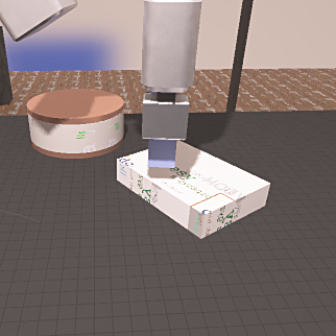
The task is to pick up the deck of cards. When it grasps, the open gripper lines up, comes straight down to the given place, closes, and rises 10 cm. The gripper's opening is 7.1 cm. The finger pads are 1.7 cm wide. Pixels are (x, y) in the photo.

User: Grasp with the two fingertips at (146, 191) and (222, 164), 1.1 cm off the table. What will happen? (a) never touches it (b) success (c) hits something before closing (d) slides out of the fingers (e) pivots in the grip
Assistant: b
